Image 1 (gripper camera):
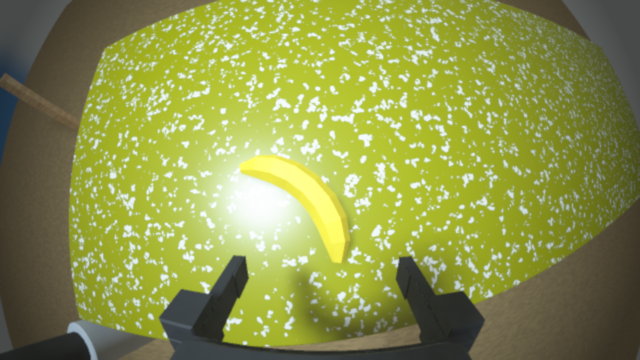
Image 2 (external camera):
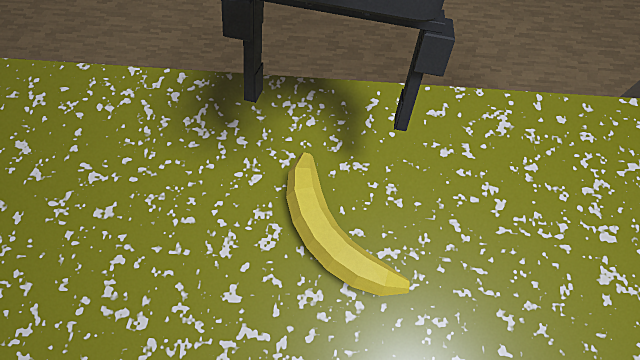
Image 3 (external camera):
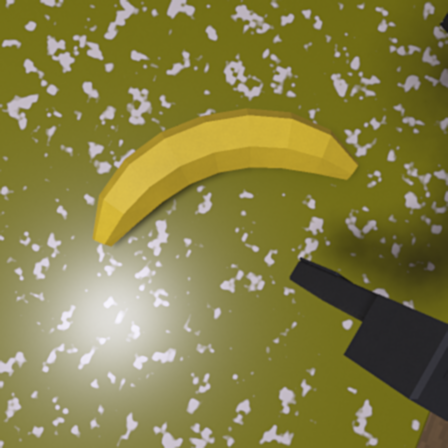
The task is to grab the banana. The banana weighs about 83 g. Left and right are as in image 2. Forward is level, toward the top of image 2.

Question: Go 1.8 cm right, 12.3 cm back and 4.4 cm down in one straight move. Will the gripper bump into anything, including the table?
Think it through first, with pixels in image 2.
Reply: Path of the gripper's tip: (326, 109) to (350, 291)
Height above the table: 10.1 cm to 5.7 cm
Nothing is in the way.
Answer: No.
